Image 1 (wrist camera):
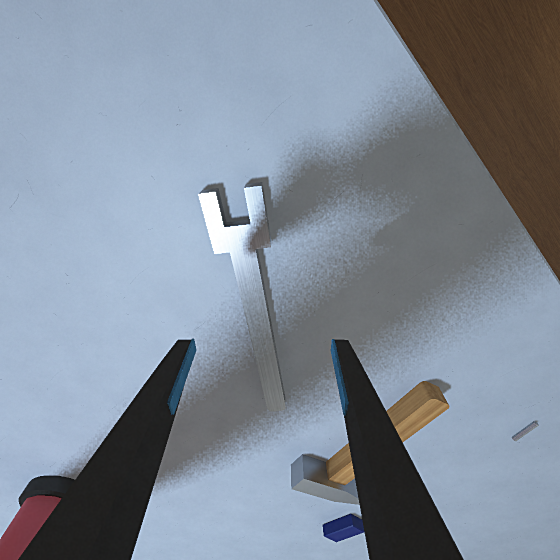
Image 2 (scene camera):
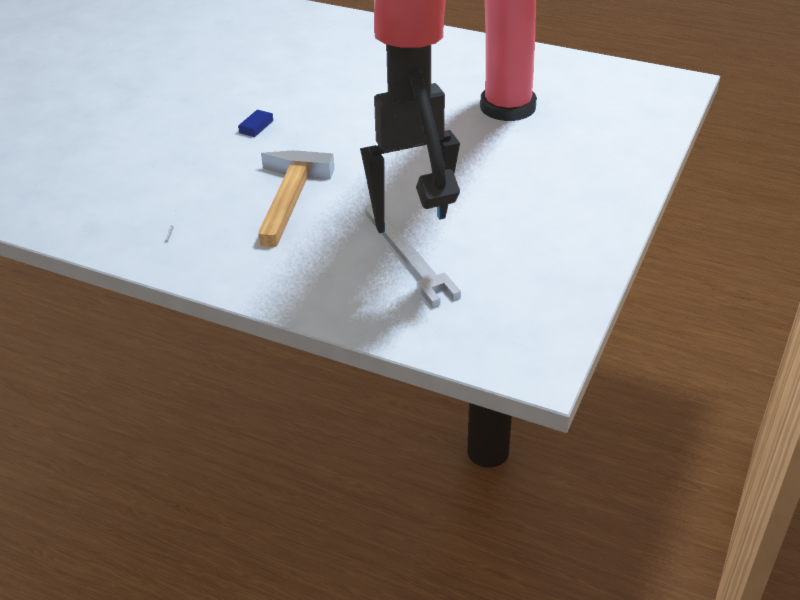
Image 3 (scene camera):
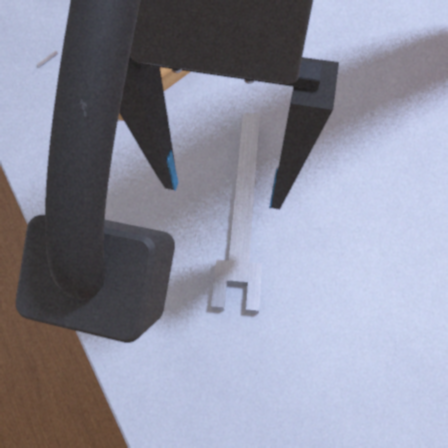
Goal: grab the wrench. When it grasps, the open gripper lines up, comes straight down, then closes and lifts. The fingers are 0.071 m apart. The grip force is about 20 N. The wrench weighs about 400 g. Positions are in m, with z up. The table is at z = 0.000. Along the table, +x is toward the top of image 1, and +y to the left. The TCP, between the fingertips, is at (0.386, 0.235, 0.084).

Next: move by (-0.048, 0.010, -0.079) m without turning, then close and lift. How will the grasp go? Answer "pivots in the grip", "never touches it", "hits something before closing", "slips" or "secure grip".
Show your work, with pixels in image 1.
Open fingertips: (215, 322) and (300, 322)
Their height above the table: 0.006 m
Way in: clear.
The fingers overlap it by 0.005 m from their tips.
Width at the pads: 0.019 m
Once gripped, the pads press on it about 5° from head-on.
Weight: about 400 g
Center of mass: (257, 311), 0.011 m horizontally from the middle of where it's gripped
The pads can hold that.
Answer: secure grip

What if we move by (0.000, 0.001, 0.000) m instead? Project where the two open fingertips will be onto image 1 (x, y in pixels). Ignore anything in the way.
(194, 344) and (329, 344)

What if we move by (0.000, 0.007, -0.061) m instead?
(208, 283) and (309, 283)

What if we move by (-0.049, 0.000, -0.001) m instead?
(207, 402) and (323, 403)

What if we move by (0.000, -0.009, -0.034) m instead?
(223, 306) and (337, 306)
